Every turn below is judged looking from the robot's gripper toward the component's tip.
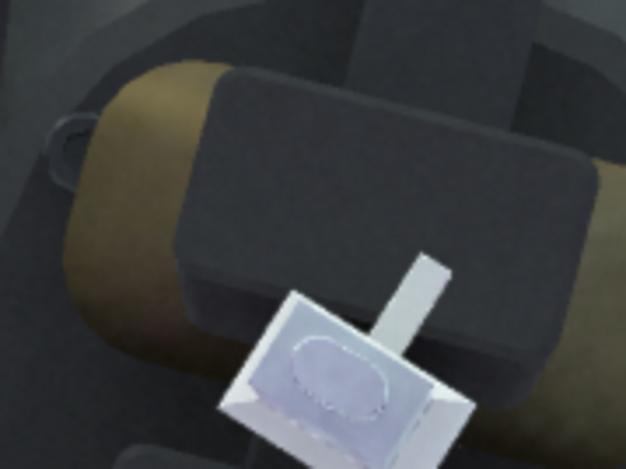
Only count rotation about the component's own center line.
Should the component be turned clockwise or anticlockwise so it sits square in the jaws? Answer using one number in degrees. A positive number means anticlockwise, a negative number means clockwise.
-18
